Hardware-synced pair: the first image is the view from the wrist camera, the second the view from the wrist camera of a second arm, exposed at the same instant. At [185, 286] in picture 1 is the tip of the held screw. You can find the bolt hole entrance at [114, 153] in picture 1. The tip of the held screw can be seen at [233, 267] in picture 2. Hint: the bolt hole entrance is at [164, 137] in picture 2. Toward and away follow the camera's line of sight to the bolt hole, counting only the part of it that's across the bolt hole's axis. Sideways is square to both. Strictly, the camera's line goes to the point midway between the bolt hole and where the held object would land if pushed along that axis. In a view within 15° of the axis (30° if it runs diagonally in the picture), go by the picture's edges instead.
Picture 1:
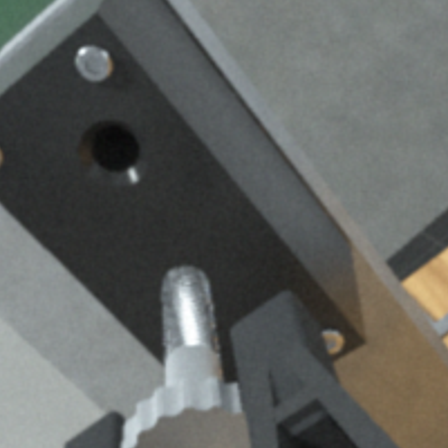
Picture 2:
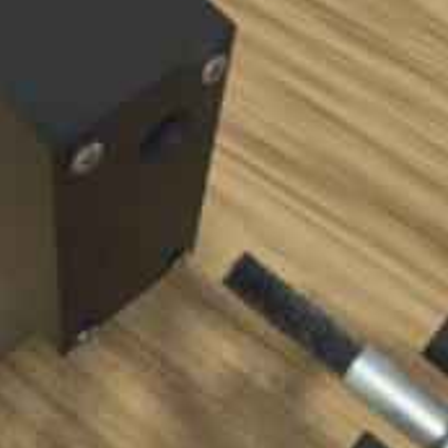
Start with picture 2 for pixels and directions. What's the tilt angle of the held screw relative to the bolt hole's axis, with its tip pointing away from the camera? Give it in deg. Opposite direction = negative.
-4

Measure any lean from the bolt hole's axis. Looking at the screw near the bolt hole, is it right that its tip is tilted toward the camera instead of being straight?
Yes

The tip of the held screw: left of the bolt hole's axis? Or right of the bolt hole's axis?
left

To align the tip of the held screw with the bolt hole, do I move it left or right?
right

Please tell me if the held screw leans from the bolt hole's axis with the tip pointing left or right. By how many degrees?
7° left

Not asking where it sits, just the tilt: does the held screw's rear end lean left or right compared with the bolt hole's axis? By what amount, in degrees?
7° right

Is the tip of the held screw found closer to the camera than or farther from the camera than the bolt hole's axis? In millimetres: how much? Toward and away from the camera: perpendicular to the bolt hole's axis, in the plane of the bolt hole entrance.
18.4 mm farther

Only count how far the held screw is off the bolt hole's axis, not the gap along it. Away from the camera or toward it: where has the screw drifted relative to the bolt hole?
Away from it
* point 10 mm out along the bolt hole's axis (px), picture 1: [106, 179]
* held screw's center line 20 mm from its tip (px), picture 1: [191, 349]
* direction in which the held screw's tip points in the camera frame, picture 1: [-0.10, -0.55, 0.83]
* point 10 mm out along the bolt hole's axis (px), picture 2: [206, 179]
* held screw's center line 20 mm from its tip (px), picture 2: [329, 344]
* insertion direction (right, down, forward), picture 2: [-0.64, -0.63, 0.44]
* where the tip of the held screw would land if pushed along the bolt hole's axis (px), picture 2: [162, 193]
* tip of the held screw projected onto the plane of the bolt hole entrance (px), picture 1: [192, 232]

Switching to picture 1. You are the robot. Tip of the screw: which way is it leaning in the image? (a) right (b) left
b
